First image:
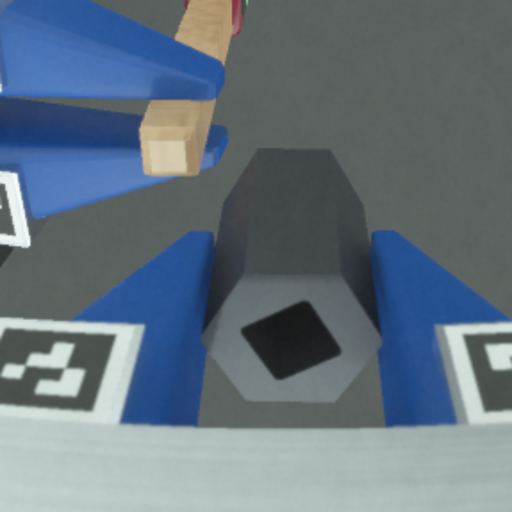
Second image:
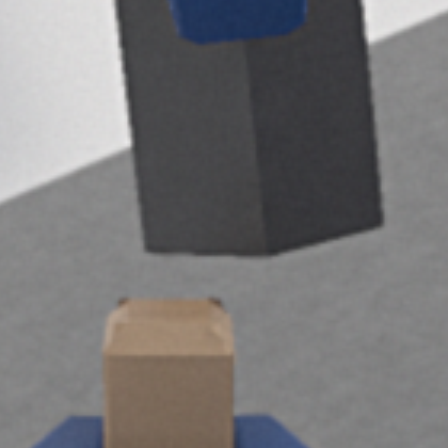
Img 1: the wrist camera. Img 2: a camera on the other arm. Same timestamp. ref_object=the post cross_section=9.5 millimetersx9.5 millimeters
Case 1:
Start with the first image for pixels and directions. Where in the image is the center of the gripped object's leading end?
(293, 203)
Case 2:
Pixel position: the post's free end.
(167, 156)
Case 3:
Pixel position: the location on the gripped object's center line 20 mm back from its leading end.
(292, 266)
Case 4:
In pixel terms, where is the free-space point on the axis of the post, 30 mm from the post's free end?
(134, 268)
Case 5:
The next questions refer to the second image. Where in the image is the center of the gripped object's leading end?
(262, 225)
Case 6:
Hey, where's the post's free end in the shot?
(168, 311)
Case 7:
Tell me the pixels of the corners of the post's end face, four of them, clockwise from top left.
(118, 296), (219, 295), (222, 327), (114, 327)
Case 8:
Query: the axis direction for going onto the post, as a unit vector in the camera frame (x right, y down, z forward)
[0.00, 0.98, 0.21]
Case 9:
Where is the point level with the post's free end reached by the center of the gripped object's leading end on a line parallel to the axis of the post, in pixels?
(262, 239)
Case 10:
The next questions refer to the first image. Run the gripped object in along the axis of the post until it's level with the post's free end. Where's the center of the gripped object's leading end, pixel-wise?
(293, 199)
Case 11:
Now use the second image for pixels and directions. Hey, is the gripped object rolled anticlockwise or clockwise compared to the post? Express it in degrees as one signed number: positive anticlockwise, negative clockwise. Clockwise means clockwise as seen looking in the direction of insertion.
29
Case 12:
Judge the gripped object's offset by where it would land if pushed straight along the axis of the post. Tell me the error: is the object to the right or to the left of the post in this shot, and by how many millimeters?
To the right, 7.5 millimeters
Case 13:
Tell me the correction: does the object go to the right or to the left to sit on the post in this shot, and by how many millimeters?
To the left, 7.5 millimeters
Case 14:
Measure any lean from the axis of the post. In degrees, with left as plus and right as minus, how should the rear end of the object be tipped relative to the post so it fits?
-6°
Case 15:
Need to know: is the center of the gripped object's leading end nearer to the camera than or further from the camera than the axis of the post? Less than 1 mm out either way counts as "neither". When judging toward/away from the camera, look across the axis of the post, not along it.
Further
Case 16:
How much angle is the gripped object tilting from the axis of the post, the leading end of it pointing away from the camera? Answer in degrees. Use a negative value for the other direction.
-1
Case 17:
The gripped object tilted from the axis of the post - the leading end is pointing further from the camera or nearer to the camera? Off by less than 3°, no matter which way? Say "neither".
neither
